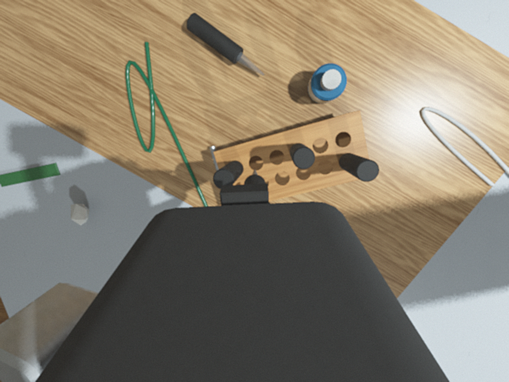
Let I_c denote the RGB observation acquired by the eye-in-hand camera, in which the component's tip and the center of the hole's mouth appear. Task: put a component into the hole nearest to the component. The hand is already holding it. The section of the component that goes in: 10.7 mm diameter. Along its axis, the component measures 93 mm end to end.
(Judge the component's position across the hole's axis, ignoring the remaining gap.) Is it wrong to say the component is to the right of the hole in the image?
No
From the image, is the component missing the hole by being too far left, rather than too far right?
No
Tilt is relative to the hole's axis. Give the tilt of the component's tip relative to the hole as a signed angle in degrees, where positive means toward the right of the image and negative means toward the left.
-5°
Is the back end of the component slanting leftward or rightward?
It slants rightward.
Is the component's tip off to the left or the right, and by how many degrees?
The left, 5°
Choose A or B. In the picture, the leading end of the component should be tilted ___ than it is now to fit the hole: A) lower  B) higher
A
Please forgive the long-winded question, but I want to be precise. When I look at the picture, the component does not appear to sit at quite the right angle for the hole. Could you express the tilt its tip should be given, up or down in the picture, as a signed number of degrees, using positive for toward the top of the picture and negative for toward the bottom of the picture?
-11°
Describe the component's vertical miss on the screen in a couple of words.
Too far down
